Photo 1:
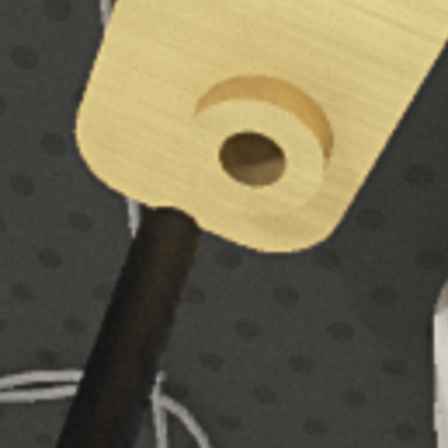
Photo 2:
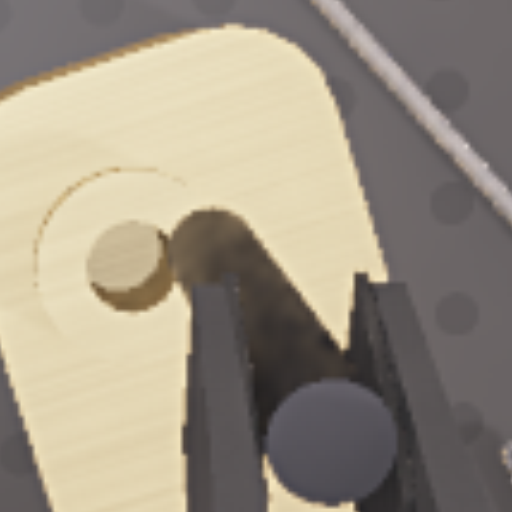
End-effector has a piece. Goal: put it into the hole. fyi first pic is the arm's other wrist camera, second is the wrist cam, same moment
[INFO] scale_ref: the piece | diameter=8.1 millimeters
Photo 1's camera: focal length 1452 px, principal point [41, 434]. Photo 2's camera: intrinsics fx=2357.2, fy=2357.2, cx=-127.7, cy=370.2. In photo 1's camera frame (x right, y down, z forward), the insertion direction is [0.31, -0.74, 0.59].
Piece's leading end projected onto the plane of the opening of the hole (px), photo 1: [204, 145]
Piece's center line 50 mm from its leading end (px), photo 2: [289, 375]
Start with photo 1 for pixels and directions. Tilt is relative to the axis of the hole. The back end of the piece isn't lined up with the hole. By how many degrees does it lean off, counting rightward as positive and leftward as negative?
+2°
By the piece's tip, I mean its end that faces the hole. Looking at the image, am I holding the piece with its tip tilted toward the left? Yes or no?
Yes
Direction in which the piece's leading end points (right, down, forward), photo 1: [0.27, -0.70, 0.66]
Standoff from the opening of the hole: 17.0 mm
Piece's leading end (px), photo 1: [170, 232]
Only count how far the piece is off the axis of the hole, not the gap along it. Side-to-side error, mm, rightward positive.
-6.5 mm
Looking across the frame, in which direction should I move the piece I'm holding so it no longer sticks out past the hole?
To the right.
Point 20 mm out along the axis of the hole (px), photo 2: [148, 286]
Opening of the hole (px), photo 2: [132, 266]
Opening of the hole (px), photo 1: [252, 159]
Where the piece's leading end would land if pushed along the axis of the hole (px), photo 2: [193, 236]
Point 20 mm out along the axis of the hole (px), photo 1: [214, 264]
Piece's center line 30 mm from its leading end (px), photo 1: [111, 400]
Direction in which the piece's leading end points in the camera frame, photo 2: [0.03, -0.22, 0.97]
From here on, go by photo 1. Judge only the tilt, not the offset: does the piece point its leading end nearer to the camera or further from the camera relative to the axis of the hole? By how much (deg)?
Further, 5°
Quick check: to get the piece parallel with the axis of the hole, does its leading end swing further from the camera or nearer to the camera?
Nearer
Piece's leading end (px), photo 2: [211, 251]
